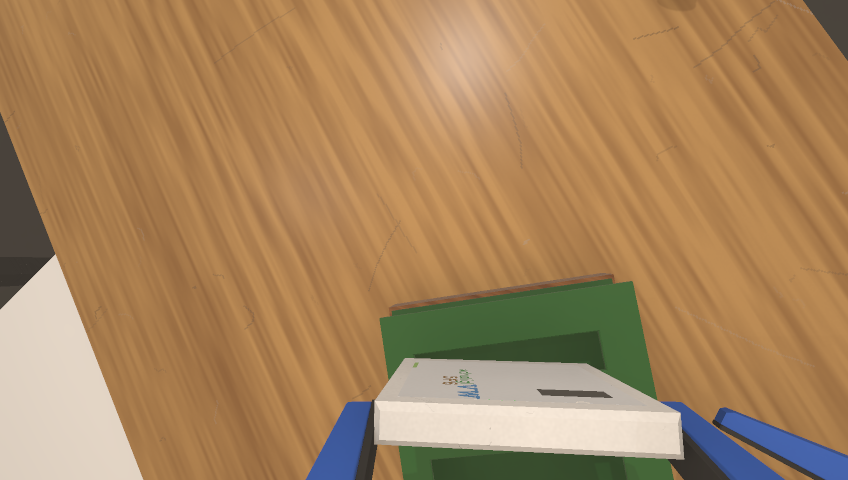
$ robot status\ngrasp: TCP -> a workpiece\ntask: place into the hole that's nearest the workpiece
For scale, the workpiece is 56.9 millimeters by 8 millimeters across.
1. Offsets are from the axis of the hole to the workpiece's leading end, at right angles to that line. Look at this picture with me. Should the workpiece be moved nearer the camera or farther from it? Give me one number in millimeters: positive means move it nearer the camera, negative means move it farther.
+1 mm

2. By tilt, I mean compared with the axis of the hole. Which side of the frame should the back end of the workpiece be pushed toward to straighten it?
Left

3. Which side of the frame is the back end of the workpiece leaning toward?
Right

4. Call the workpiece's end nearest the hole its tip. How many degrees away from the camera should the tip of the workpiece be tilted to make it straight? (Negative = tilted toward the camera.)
-4°

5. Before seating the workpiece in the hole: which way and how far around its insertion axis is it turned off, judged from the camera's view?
clockwise 10°

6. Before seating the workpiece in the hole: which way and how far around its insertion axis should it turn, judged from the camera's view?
counterclockwise 10°

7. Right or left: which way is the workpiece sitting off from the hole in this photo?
left
